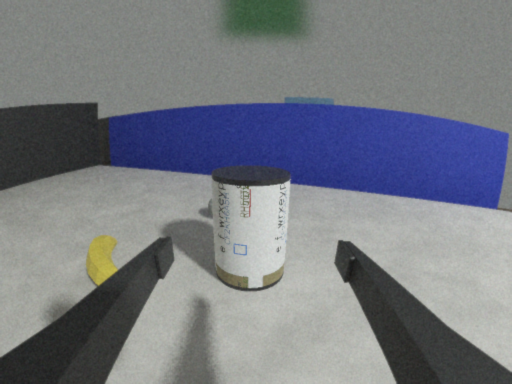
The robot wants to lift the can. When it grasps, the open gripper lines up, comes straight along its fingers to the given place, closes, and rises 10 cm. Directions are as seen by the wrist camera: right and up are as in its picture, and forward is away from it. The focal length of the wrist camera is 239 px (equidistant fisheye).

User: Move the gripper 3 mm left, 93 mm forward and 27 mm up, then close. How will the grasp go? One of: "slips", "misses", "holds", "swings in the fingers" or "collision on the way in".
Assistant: slips
